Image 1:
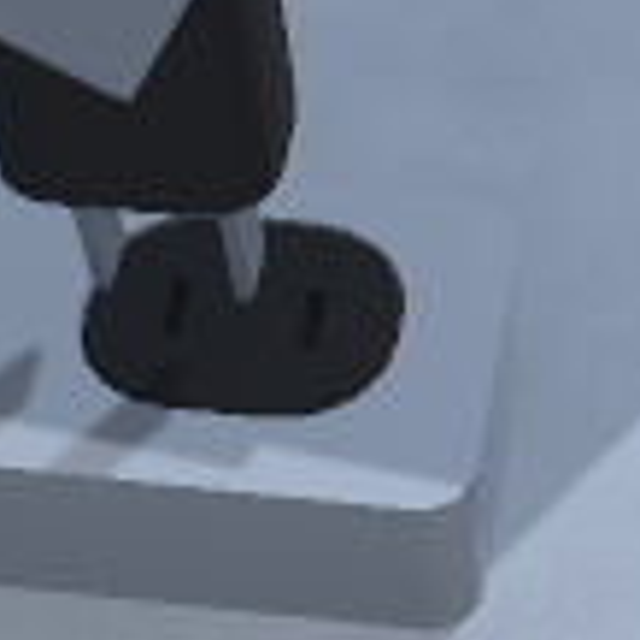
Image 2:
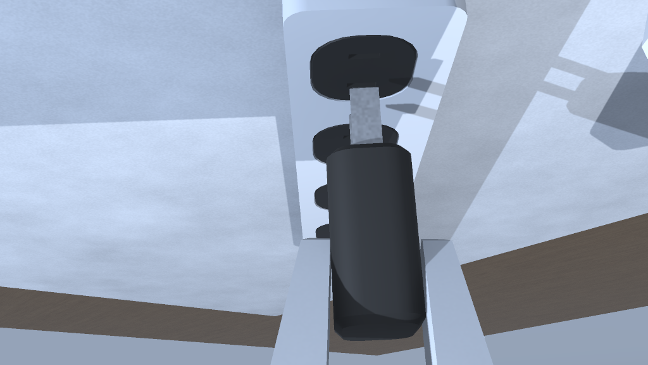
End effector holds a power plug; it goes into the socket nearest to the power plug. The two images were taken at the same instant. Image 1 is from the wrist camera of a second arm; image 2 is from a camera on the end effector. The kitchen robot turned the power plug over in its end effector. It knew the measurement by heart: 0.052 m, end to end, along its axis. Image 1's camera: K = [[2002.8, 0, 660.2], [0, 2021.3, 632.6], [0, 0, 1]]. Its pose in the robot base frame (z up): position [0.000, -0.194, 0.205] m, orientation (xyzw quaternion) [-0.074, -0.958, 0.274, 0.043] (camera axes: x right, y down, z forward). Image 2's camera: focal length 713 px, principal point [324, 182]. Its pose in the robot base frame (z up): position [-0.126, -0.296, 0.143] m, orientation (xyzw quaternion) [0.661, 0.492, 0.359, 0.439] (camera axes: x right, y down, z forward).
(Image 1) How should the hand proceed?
Shift the power plug 4.6 mm to the right and 1.8 mm nearer to the camera. Then slide it straight in.
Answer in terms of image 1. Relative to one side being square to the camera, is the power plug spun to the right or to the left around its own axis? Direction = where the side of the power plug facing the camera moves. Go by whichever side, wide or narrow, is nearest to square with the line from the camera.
left
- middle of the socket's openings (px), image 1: [243, 312]
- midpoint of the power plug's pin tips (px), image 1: [180, 269]
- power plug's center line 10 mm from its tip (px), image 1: [161, 188]
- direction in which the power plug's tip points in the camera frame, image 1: [-0.04, 0.53, 0.85]
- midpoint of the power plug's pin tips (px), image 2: [363, 101]
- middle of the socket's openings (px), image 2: [362, 71]
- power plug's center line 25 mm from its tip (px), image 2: [370, 205]
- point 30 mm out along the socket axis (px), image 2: [371, 197]
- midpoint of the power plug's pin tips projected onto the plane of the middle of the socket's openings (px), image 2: [361, 82]
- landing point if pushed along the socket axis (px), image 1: [189, 306]
